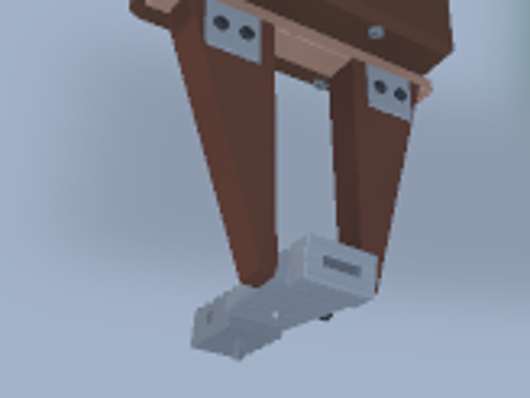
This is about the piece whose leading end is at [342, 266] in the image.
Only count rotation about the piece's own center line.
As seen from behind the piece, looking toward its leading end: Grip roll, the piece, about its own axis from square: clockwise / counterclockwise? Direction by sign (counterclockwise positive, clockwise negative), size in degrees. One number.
4
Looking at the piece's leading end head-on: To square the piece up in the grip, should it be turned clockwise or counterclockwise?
Counterclockwise
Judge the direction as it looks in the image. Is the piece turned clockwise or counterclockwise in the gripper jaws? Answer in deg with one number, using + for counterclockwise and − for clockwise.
-4
